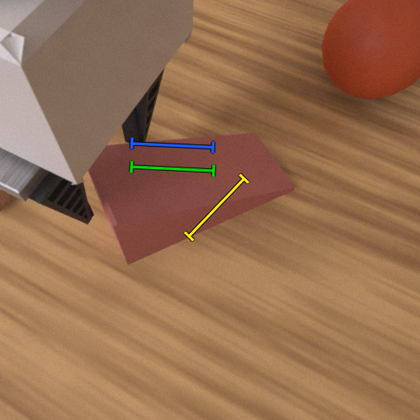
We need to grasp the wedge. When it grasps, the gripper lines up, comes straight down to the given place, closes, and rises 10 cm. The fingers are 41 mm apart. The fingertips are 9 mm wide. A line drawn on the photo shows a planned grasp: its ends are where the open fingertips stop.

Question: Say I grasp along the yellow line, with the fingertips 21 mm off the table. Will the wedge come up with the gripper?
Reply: No.
